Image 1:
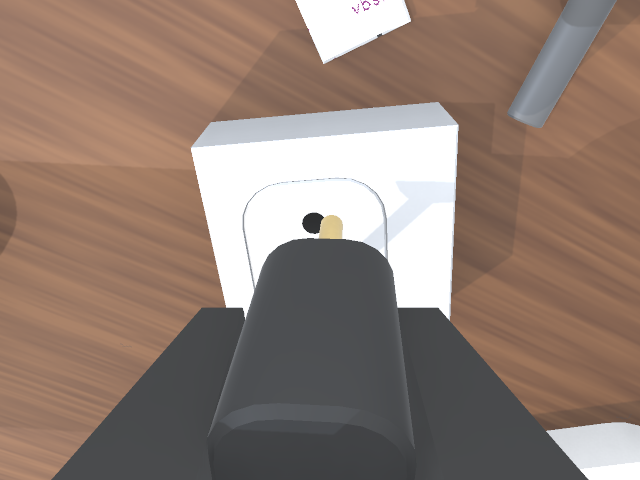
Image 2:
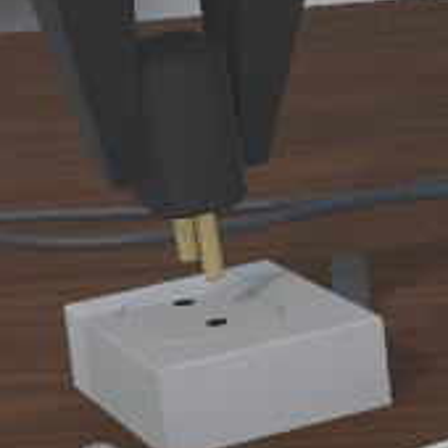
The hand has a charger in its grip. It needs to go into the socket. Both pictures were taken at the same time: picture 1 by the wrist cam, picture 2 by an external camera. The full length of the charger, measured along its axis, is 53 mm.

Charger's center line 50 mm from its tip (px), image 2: (165, 59)
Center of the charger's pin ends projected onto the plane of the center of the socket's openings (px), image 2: (206, 305)
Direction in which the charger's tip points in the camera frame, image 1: [0.07, -0.48, 0.88]
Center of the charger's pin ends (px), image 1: (331, 264)

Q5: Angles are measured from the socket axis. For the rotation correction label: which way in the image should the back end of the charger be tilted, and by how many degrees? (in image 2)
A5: Right, 3°

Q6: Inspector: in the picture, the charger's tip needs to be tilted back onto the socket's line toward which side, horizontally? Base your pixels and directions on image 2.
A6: Left
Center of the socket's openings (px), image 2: (200, 312)

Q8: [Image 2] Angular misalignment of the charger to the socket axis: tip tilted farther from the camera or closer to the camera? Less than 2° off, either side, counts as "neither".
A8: neither
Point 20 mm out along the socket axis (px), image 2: (190, 228)

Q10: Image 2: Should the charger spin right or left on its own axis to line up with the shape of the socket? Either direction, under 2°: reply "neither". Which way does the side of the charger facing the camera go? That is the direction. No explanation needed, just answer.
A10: Right

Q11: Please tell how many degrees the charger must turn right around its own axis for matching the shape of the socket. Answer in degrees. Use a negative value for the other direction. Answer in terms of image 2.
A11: 5
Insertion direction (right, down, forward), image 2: [0.12, 0.98, 0.17]
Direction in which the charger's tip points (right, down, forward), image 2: [0.17, 0.97, 0.19]

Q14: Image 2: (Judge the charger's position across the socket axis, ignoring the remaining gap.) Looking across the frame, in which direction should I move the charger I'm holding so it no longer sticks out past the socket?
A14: To the left.

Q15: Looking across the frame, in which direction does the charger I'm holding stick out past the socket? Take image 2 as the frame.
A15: To the right.
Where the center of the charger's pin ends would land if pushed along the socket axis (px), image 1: (330, 244)
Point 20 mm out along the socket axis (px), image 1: (316, 314)
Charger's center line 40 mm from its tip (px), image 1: (318, 420)
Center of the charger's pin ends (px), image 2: (202, 269)

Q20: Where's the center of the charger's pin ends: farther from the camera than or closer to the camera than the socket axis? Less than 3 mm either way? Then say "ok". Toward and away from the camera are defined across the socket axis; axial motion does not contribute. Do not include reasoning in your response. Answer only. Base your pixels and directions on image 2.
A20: Farther
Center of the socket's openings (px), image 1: (318, 260)
